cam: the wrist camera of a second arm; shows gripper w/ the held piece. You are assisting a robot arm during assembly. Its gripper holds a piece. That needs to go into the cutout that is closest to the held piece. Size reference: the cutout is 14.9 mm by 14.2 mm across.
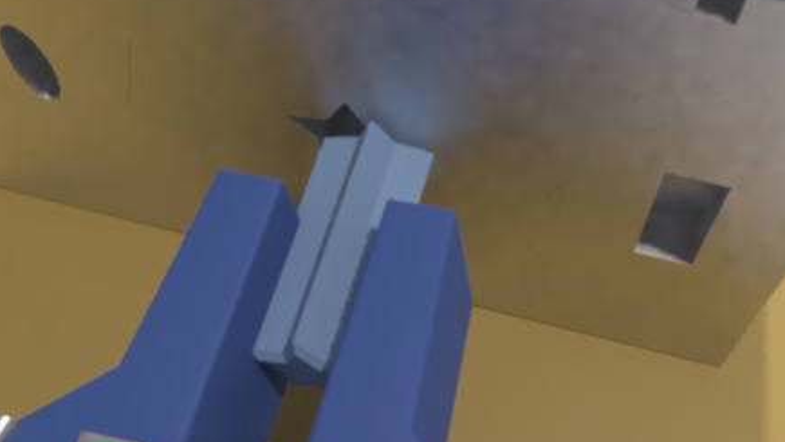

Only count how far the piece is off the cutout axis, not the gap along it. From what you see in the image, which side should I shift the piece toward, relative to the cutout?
The left
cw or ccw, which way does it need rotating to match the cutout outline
cw
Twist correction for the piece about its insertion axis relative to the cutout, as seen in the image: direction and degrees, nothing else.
clockwise 9°
